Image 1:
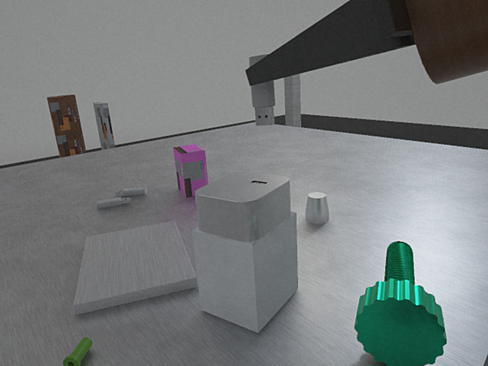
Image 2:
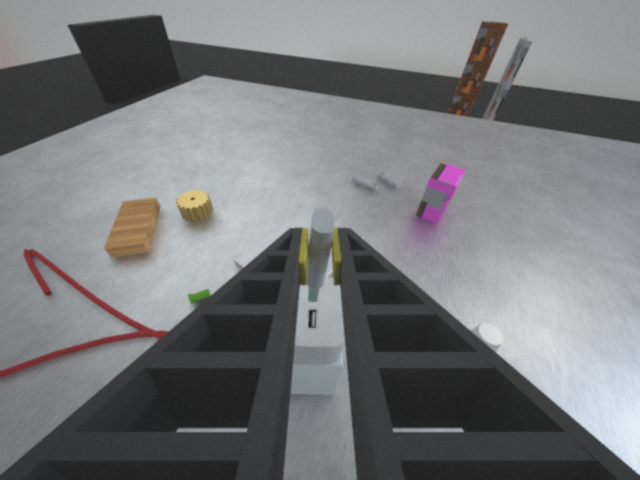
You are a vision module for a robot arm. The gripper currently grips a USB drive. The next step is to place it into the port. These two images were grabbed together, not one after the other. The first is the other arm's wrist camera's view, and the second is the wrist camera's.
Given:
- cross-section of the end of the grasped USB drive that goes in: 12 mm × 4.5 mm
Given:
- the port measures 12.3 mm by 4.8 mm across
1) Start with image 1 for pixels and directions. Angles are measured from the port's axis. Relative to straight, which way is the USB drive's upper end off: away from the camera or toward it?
Its upper end is off away from the camera.
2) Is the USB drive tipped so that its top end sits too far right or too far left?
left
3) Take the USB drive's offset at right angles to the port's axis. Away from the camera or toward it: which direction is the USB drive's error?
Toward the camera.
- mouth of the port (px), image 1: [259, 182]
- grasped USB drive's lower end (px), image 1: [265, 125]
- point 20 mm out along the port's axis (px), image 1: [257, 154]
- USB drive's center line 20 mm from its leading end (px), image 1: [262, 94]
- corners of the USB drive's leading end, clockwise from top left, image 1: [255, 125], [259, 125], [274, 124], [271, 125]
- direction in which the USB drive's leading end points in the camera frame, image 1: [0.09, 0.97, 0.21]
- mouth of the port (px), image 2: [312, 318]
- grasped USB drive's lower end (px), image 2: [312, 291]
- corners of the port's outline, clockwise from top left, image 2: [308, 309], [316, 309], [315, 328], [307, 327]
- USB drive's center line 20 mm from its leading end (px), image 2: [316, 263]
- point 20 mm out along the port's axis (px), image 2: [313, 301]
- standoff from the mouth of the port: 41.0 mm
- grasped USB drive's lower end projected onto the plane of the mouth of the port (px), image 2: [310, 330]
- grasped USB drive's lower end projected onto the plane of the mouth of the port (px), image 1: [268, 184]
